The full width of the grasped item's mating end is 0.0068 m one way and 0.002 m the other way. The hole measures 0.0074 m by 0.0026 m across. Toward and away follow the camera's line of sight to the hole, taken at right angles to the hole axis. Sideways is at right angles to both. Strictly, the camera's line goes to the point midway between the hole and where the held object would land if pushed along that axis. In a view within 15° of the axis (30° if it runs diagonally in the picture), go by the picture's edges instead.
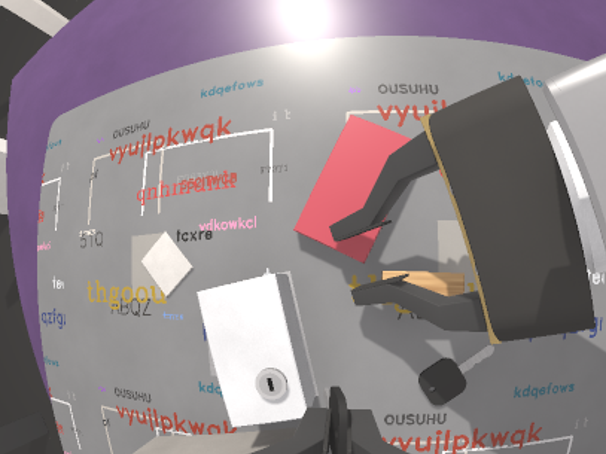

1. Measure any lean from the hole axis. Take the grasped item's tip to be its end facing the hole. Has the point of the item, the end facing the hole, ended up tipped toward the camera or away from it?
Away from it
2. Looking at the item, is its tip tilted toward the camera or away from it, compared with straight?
away
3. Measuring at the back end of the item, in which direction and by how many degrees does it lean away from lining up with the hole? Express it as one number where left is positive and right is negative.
-9°
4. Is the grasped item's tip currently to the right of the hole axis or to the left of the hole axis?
Right
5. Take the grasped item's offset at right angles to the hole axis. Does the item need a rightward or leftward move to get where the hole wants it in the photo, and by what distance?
Leftward, 27.2 mm
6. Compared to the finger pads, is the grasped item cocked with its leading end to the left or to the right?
Left
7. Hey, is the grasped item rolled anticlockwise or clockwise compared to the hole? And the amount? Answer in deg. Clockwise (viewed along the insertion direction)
Can't tell exactly from this view: somewhere between 27° clockwise and 3° anticlockwise. I'd look again from closer, or from another side.
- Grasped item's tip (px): [325, 392]
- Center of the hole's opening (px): [270, 384]
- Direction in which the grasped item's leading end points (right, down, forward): [-0.10, -0.01, 0.99]
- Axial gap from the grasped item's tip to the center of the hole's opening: 7.8 mm
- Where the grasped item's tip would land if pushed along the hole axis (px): [326, 387]
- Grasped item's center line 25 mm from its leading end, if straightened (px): [321, 411]
